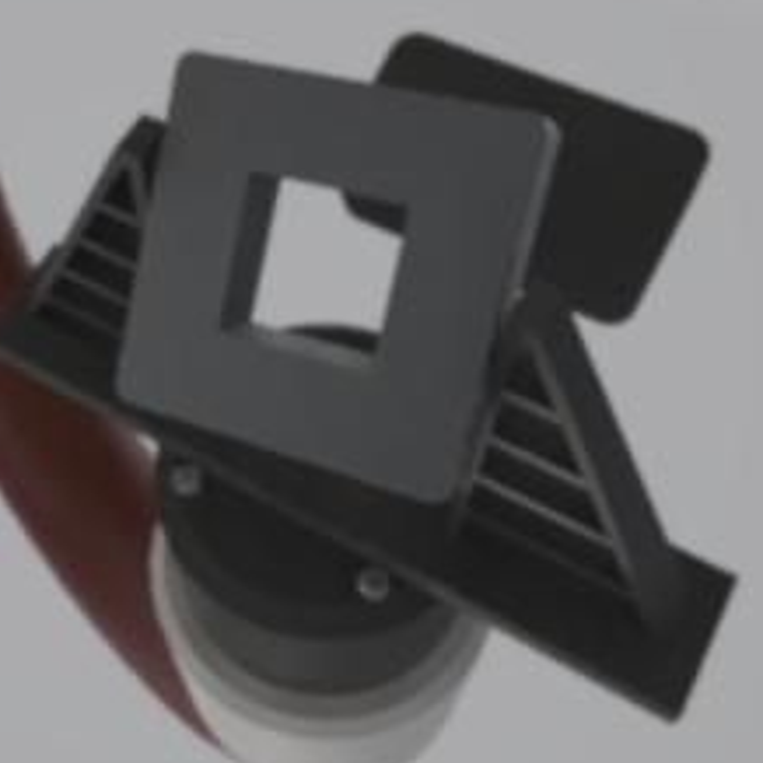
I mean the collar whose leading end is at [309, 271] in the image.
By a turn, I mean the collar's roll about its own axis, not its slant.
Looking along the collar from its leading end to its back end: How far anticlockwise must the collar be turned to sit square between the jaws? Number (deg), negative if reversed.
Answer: -10
